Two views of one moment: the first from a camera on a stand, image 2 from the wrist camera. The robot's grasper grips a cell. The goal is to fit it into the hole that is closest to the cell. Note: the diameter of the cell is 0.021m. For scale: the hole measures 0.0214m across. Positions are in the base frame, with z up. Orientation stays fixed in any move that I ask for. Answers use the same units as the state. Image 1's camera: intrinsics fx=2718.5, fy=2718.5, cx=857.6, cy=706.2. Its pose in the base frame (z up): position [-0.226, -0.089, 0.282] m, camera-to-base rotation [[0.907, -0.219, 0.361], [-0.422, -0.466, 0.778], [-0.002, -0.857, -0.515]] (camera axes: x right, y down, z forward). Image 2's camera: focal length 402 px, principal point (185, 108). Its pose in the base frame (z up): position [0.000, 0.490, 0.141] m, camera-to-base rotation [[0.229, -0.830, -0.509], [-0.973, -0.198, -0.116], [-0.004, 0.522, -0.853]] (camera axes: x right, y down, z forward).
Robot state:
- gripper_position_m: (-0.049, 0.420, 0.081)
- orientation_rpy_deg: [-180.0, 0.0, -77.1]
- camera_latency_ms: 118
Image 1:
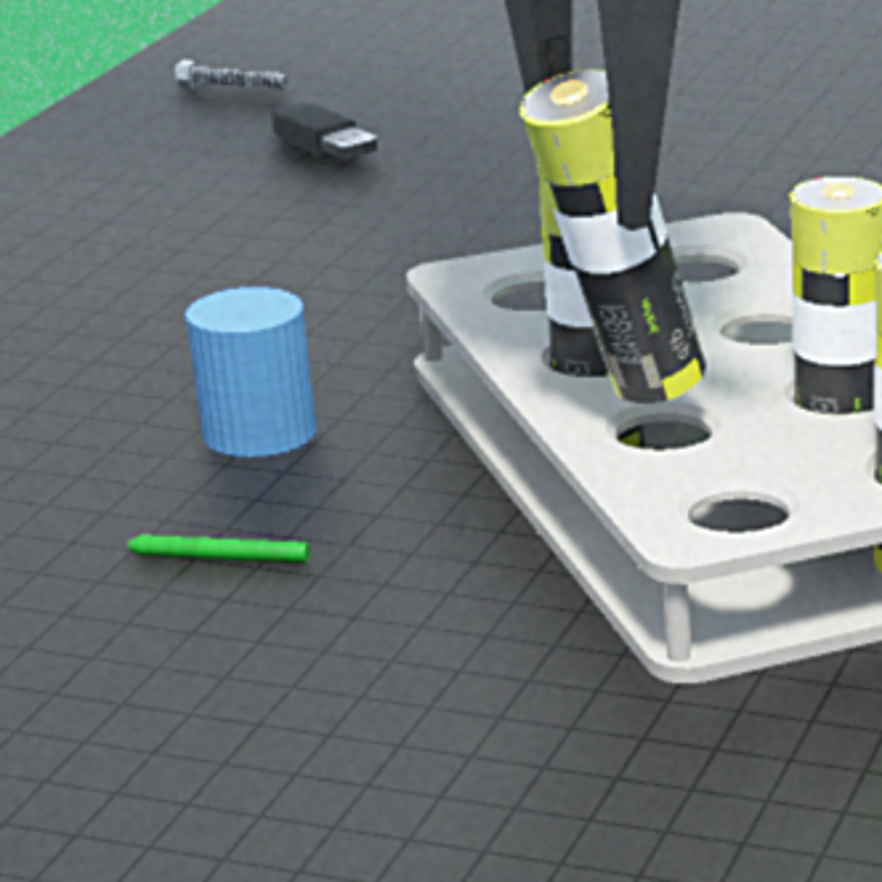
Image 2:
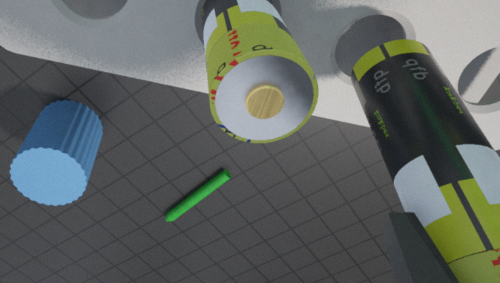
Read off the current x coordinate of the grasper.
-0.049
